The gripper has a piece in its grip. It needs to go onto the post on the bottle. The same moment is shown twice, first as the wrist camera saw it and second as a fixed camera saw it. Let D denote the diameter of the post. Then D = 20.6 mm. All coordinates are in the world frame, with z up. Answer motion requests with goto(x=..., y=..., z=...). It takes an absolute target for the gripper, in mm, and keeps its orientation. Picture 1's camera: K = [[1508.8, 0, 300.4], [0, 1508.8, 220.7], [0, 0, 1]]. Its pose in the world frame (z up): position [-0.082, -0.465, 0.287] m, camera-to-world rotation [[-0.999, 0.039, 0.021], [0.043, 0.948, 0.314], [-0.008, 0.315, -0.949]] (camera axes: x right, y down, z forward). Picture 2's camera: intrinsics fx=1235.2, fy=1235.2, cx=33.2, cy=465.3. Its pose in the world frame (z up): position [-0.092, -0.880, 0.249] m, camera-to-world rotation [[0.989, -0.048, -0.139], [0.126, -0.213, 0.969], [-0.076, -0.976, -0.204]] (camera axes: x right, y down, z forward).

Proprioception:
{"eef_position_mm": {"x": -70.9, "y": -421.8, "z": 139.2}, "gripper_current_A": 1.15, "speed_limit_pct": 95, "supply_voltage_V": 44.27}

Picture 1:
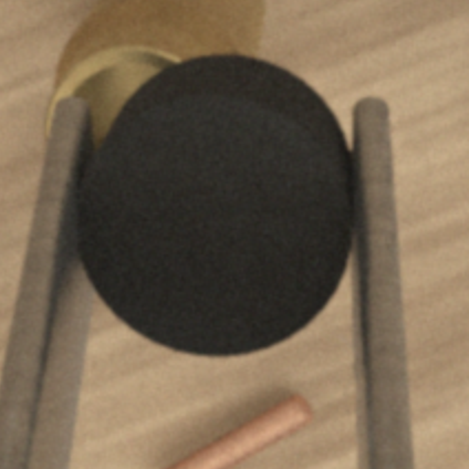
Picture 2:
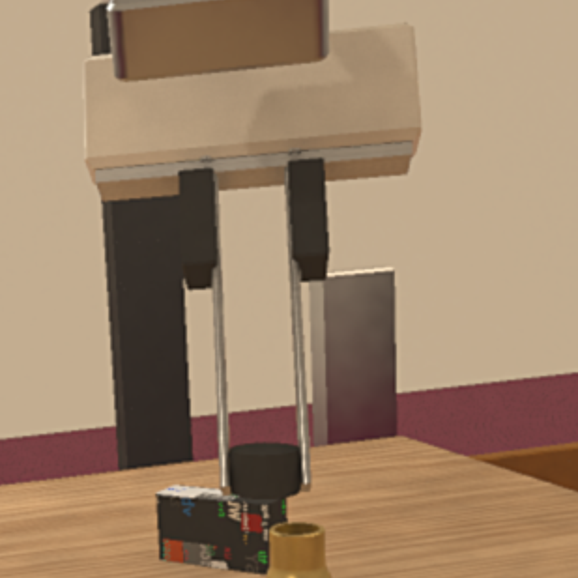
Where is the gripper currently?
{"x": -70.9, "y": -421.8, "z": 139.2}
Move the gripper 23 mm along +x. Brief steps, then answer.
Now at {"x": -70.9, "y": -421.8, "z": 139.2}
Move by {"x": 23.0, "y": 0.0, "z": 0.0}
x: -70.9 + 23.0 = -47.9
y: -421.8 + 0.0 = -421.8
z: 139.2 + 0.0 = 139.2
Final answer: goto(x=-47.9, y=-421.8, z=139.2)
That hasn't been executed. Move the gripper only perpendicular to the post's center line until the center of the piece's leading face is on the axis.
goto(x=-59.6, y=-422.5, z=139.2)
